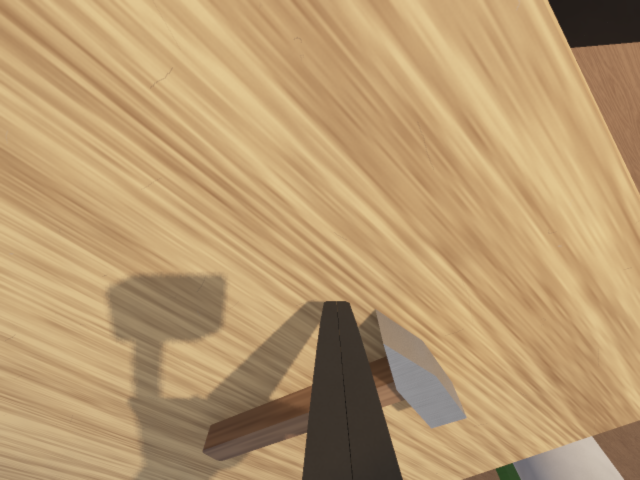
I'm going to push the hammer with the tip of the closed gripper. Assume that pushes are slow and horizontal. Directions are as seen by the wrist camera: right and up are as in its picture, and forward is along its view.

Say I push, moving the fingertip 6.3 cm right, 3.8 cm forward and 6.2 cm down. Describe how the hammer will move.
It slides, and turns clockwise by about 35° (seen from above).

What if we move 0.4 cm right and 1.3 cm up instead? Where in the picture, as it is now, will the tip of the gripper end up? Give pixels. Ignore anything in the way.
(345, 275)

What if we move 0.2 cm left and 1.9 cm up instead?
(332, 262)

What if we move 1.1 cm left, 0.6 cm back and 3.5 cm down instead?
(311, 387)

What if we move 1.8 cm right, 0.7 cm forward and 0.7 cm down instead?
(374, 316)
